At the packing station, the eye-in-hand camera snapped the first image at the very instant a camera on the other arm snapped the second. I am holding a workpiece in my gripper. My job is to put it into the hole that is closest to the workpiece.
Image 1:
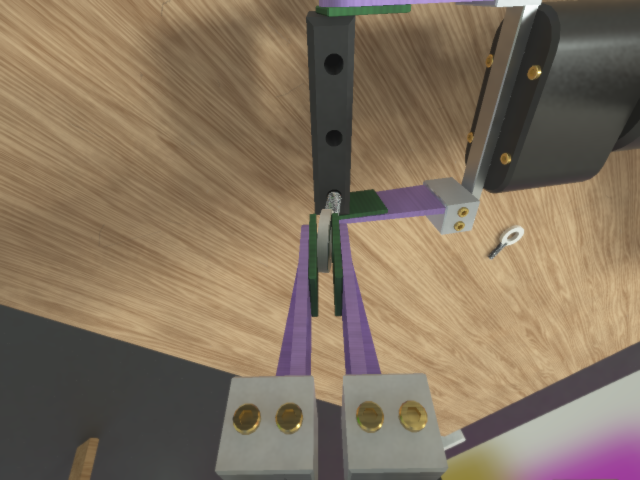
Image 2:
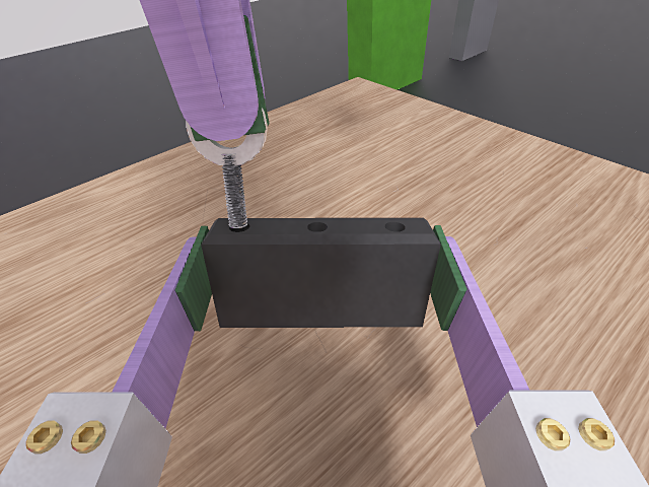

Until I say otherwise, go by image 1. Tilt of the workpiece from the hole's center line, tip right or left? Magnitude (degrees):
right, 7.9°

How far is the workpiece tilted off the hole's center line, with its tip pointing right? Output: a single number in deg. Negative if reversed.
+7.9
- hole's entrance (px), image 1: (334, 196)
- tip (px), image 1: (334, 197)
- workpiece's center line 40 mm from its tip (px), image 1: (322, 258)
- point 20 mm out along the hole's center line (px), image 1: (336, 222)
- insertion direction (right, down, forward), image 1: [0.00, -0.60, 0.80]
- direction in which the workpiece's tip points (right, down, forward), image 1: [0.14, -0.60, 0.79]
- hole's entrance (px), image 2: (239, 227)
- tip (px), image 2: (238, 225)
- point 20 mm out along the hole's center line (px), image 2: (230, 167)
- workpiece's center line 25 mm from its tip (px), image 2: (229, 145)
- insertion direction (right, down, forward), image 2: [0.00, 0.85, 0.52]
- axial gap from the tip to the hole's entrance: 0.7 mm
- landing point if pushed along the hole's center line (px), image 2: (238, 227)
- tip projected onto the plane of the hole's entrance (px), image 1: (334, 196)
